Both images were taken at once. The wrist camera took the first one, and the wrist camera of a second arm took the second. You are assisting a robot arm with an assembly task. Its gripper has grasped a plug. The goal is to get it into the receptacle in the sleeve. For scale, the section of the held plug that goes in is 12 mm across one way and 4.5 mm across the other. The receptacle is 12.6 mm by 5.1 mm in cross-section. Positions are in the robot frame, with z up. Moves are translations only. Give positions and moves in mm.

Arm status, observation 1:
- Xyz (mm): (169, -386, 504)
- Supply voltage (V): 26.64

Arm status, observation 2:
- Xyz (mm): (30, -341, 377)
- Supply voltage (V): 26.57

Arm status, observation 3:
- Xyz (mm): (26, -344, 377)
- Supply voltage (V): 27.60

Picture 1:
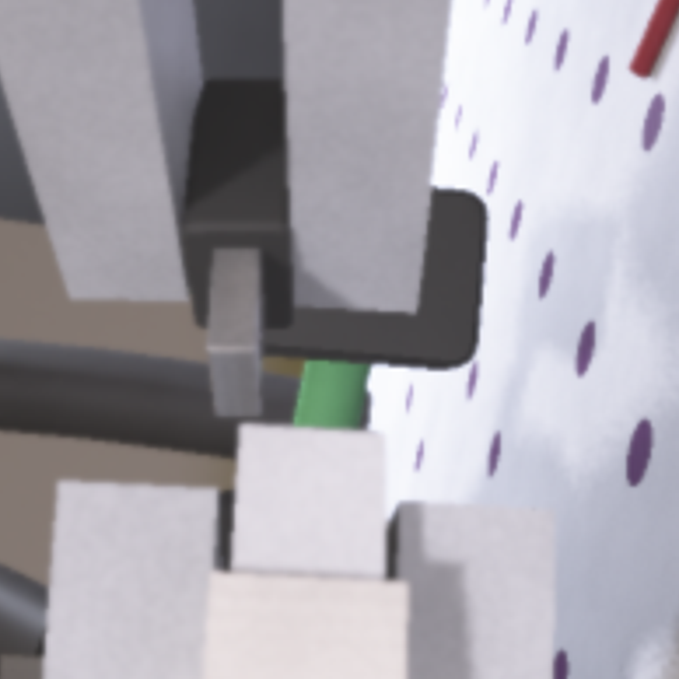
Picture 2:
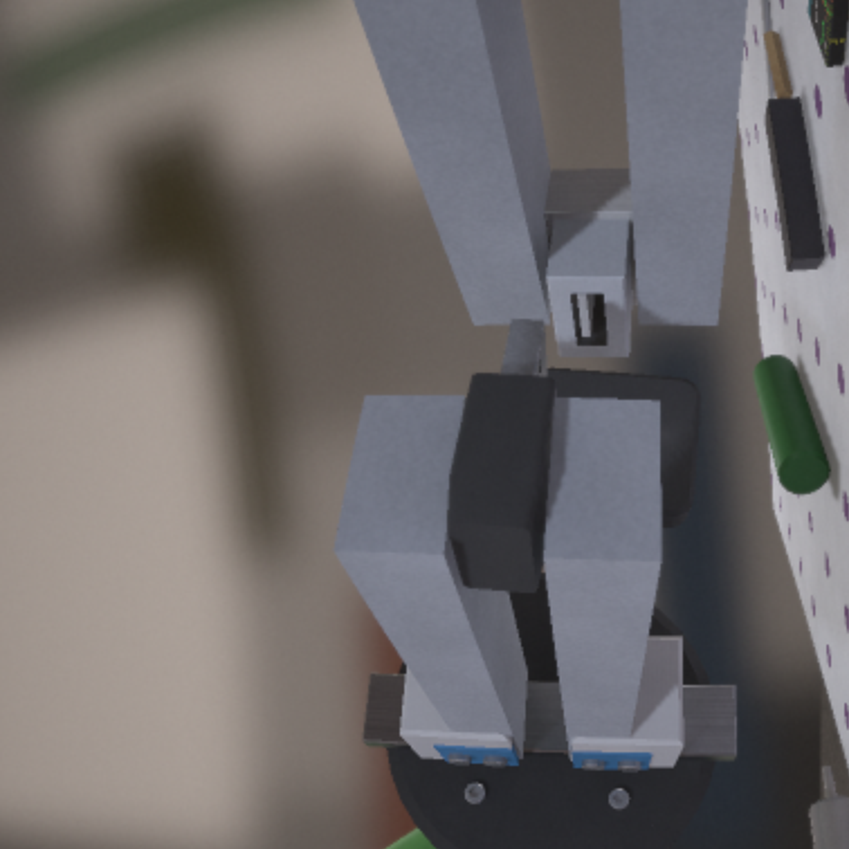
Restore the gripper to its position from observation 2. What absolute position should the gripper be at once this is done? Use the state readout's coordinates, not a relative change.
(30, -341, 377)
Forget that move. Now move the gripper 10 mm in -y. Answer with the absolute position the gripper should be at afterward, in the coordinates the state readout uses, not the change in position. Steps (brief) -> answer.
Now at (26, -344, 377)
Move by (0, -10, 0)
x: 26 + 0 = 26
y: -344 - 10 = -354
z: 377 + 0 = 377
So: (26, -354, 377)
